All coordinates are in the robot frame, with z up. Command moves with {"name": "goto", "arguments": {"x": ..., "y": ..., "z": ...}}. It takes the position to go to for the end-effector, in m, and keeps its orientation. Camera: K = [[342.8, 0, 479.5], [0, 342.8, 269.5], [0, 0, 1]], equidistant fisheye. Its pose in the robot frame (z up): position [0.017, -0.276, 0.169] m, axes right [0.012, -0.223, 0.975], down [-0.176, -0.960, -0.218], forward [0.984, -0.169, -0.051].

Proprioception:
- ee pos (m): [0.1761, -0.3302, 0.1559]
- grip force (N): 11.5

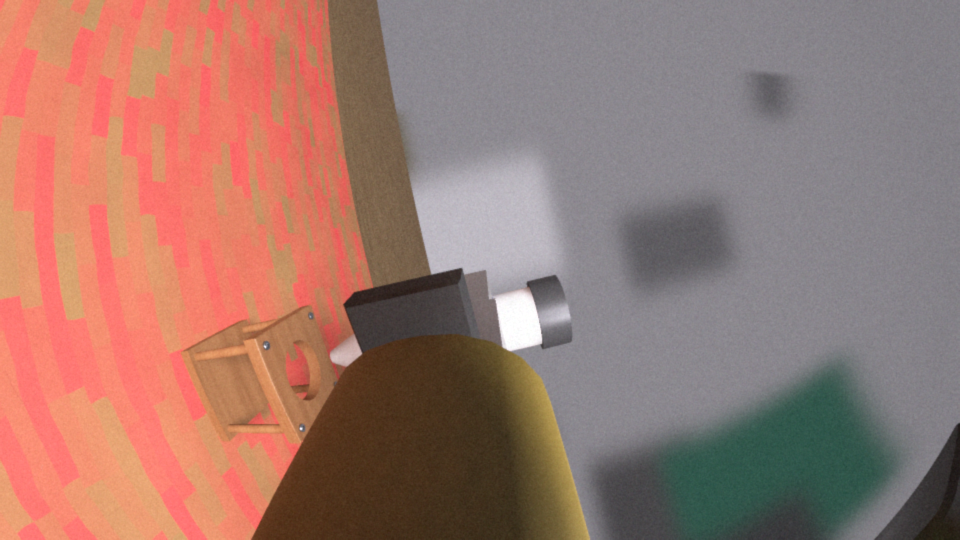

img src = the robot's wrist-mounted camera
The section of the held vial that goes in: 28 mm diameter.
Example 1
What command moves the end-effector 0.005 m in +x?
{"name": "goto", "arguments": {"x": 0.1811, "y": -0.3302, "z": 0.1559}}
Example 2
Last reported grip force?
11.5 N
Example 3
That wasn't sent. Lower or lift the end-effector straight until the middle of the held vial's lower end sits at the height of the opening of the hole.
{"name": "goto", "arguments": {"x": 0.1761, "y": -0.3302, "z": 0.1419}}
